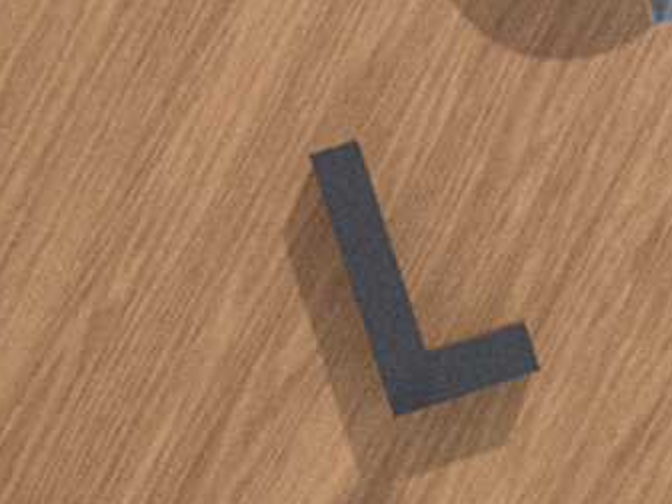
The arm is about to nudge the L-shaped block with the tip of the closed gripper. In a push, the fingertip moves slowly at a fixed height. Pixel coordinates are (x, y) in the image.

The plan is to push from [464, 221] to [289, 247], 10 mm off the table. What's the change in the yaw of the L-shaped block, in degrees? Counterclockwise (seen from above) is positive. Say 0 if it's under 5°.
39
